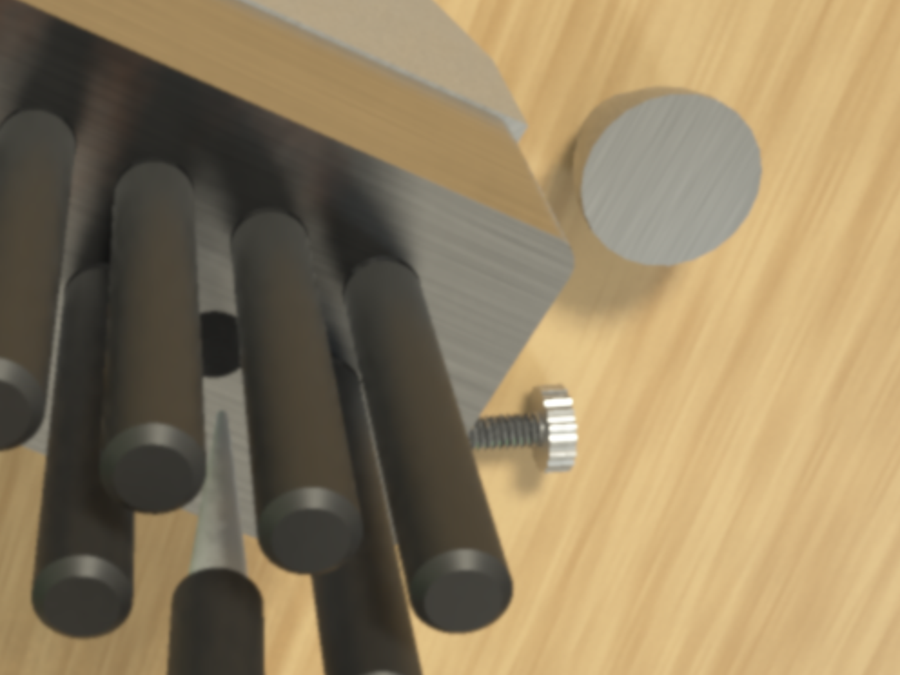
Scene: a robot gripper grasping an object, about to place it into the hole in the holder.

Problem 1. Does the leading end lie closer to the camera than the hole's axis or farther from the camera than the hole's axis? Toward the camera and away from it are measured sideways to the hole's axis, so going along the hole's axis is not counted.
farther
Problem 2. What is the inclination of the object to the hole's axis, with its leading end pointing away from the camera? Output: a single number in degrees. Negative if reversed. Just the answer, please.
1
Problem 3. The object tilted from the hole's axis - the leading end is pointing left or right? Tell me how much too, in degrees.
3° right
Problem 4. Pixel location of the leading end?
[222, 415]
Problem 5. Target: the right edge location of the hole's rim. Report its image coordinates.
[252, 342]
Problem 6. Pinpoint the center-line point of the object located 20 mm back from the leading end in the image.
[219, 531]
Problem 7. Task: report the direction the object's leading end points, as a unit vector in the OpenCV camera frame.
[0.08, -0.45, 0.89]
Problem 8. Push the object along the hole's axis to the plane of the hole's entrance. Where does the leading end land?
[219, 381]
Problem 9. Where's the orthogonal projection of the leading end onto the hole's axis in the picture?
[215, 377]
